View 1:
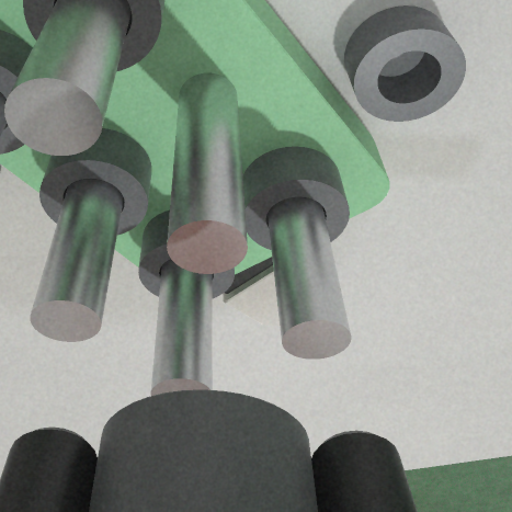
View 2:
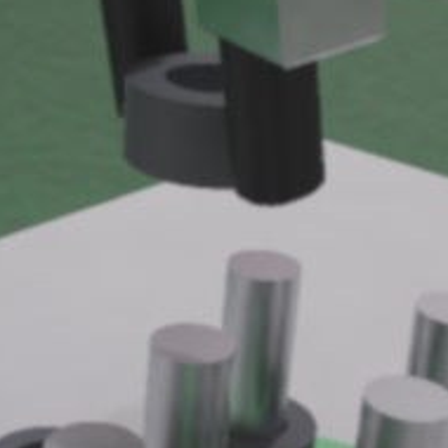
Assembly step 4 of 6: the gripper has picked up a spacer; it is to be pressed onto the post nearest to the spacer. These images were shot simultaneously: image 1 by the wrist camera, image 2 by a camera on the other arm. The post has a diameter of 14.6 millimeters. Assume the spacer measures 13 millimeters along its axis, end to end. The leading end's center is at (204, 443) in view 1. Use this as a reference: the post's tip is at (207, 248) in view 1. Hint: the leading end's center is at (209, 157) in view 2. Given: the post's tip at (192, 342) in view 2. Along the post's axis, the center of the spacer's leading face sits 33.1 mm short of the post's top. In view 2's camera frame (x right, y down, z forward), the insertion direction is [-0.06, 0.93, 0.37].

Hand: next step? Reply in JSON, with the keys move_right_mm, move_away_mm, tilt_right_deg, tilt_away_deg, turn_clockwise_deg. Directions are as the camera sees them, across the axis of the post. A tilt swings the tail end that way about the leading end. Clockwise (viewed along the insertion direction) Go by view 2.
{"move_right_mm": -0.3, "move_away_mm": 0.0, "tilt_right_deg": 0, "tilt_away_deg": 1, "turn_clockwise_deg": 0}
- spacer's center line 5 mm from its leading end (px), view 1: (204, 484)
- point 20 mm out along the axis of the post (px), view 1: (206, 351)
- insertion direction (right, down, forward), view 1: [0.01, -0.60, 0.80]
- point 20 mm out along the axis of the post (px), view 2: (201, 233)
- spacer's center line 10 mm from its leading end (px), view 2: (213, 97)
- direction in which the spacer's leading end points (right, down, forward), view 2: [-0.05, 0.92, 0.39]
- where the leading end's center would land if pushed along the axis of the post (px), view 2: (194, 342)
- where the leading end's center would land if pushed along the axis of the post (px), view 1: (206, 249)
